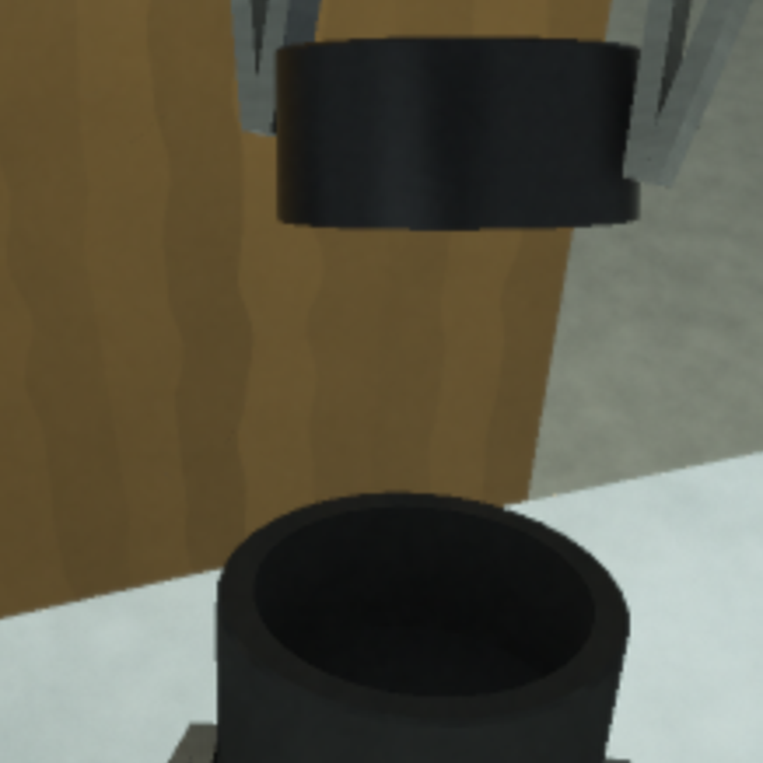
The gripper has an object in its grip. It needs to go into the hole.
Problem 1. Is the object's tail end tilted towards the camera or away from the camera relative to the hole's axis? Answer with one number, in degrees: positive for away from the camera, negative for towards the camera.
+13.6
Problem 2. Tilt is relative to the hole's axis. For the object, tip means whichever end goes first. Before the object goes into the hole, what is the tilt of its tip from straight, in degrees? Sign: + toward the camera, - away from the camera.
+13.6°
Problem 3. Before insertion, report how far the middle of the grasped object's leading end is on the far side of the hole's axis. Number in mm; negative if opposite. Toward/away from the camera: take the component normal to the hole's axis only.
+7.1
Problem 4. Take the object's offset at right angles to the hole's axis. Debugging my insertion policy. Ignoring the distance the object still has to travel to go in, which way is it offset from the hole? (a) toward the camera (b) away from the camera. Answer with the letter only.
b
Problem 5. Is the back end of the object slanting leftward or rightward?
It slants leftward.
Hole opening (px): (425, 592)
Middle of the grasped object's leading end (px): (458, 215)
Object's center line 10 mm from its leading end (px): (458, 81)
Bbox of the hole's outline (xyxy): [254, 506, 594, 696]
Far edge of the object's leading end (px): (464, 203)
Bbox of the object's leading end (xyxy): [278, 203, 637, 230]
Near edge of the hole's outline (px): (415, 695)
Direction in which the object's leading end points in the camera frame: [-0.01, 0.94, 0.34]
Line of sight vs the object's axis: 85.8 deg
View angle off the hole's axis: 56.9 deg
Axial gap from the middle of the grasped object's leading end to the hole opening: 28.8 mm
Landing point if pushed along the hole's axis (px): (423, 545)
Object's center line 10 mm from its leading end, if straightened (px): (472, 85)
